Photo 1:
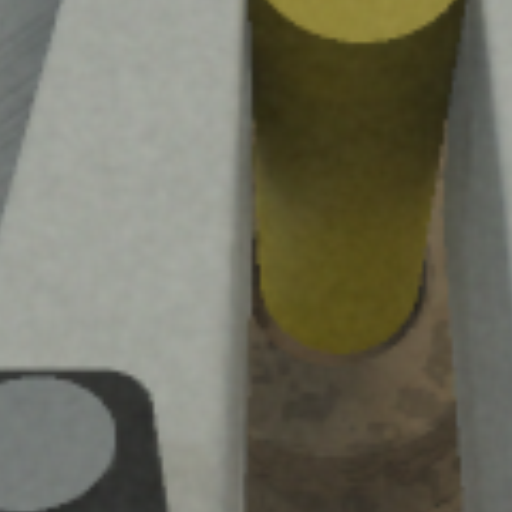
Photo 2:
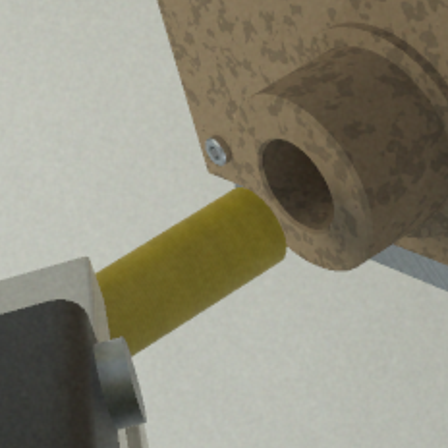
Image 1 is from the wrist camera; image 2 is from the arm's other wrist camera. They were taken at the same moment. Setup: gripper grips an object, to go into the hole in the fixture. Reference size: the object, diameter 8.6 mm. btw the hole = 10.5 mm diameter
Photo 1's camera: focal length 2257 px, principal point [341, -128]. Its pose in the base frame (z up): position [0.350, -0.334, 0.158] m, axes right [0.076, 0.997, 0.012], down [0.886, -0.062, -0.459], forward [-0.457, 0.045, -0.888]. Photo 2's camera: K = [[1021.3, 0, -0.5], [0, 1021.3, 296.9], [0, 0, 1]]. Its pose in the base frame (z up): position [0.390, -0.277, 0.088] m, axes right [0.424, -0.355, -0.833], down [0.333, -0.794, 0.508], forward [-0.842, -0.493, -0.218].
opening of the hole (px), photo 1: [335, 273]
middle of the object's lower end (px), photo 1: [339, 274]
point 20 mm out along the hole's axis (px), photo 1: [339, 149]
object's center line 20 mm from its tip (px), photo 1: [347, 142]
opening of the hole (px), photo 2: [294, 186]
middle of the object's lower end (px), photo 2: [256, 225]
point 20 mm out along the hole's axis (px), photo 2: [136, 285]
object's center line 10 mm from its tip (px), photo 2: [175, 275]
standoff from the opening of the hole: 6.8 mm
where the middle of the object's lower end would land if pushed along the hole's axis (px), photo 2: [309, 192]
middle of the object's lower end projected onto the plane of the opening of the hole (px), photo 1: [338, 311]
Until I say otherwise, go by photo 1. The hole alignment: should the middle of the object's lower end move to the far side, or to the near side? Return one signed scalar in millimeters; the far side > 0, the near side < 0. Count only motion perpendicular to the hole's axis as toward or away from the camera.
2.2
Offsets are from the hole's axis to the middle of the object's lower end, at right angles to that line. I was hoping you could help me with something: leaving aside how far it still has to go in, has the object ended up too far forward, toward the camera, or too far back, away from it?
forward
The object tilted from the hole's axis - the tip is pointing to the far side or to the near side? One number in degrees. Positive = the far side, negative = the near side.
0.0
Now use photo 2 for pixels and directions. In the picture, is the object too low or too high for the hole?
It's too low in the picture.
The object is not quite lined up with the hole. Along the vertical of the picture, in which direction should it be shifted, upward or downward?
Upward
